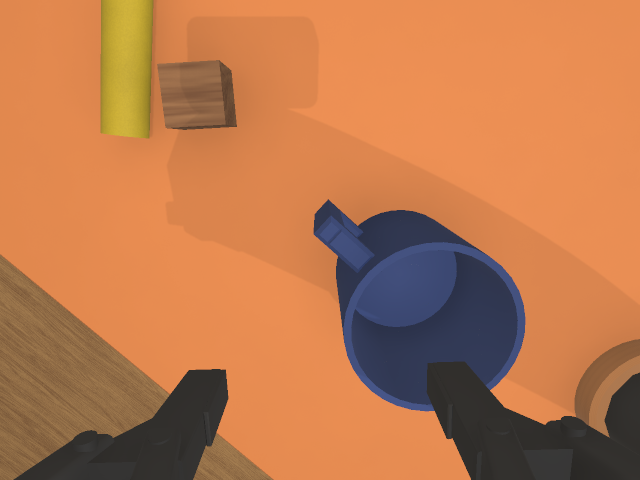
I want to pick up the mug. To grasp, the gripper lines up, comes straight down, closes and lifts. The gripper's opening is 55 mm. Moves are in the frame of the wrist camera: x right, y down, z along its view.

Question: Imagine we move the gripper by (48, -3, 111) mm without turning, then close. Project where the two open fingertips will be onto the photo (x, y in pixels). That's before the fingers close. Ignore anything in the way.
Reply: (362, 308) and (465, 305)

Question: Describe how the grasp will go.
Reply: A finger hits the mug on the way in.

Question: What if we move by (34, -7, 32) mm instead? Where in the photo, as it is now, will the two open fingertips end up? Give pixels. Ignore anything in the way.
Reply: (342, 332) and (499, 327)

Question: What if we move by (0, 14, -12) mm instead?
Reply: (216, 457) and (438, 450)

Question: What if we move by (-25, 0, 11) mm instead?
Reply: (151, 372) and (334, 366)

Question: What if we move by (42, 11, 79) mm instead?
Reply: (354, 349) and (474, 345)

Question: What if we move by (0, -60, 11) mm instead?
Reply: (235, 171) and (418, 165)
